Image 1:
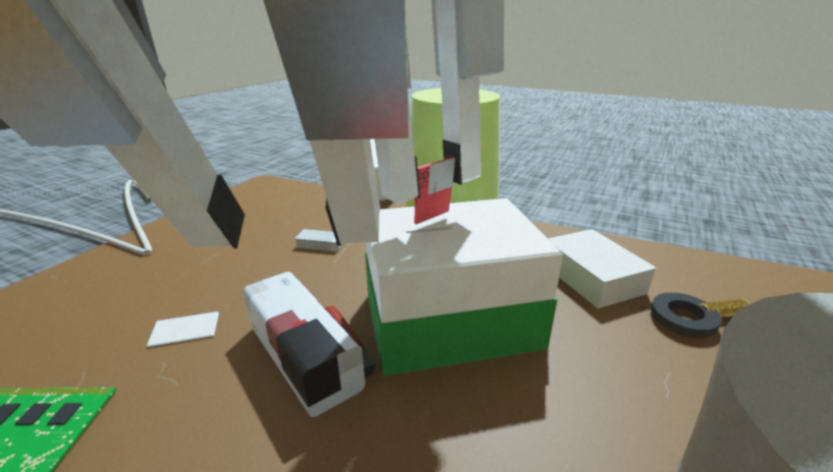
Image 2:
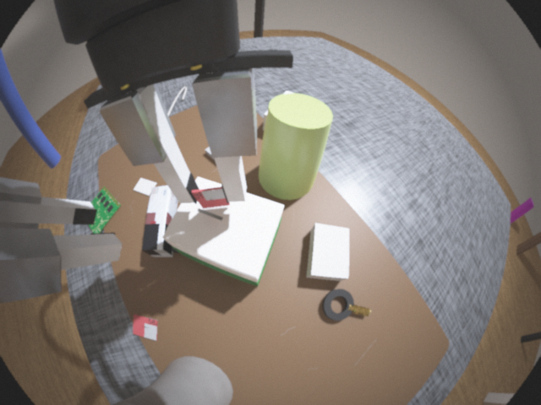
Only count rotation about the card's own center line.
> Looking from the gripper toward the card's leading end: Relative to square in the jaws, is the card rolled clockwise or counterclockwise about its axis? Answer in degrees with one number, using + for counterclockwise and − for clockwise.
7
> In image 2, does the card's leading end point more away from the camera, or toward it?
away
